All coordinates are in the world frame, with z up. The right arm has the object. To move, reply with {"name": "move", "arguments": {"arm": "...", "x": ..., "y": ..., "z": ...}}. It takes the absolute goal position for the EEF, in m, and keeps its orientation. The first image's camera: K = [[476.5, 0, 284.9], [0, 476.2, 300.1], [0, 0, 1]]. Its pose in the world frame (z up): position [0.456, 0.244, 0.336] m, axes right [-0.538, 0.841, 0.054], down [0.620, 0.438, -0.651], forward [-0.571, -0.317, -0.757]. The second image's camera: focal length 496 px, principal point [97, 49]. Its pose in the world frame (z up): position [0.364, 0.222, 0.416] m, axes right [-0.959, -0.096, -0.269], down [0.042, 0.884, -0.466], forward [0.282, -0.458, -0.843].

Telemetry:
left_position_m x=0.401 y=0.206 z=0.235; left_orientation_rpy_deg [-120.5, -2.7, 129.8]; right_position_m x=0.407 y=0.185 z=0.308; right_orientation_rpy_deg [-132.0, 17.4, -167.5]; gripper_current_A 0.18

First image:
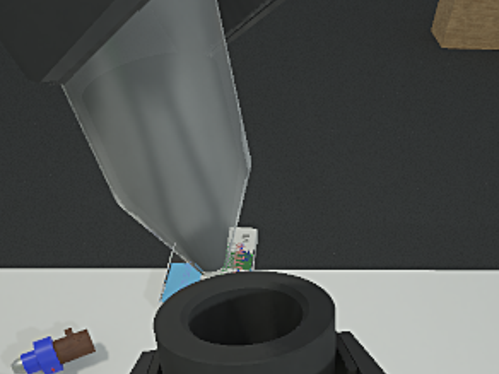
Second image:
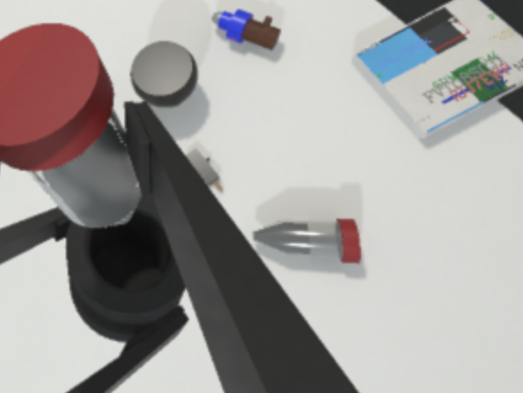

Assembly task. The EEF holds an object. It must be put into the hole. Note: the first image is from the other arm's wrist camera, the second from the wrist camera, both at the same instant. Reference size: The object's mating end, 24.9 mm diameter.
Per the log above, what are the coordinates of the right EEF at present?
x=0.407 y=0.185 z=0.308
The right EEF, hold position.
{"name": "move", "arguments": {"arm": "right", "x": 0.407, "y": 0.185, "z": 0.308}}
